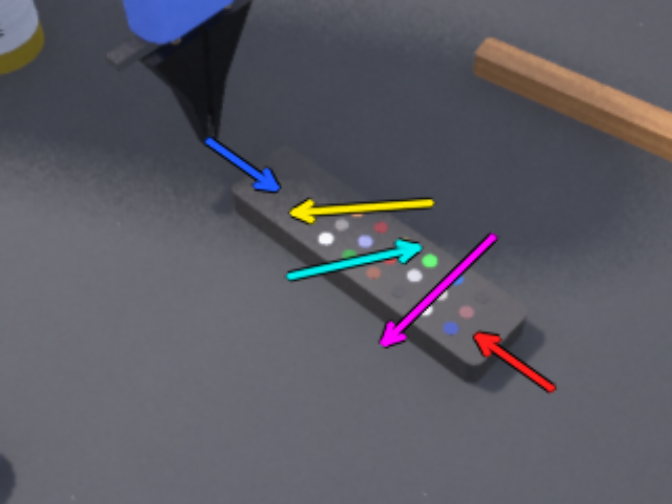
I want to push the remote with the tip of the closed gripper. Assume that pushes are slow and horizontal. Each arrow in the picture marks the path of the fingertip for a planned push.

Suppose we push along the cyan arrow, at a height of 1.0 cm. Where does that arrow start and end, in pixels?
From [290, 276] to [416, 247]

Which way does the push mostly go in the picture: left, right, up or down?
right

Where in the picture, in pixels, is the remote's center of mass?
[371, 256]

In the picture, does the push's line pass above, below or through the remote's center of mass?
Through it

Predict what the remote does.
It slides along with almost no turn.
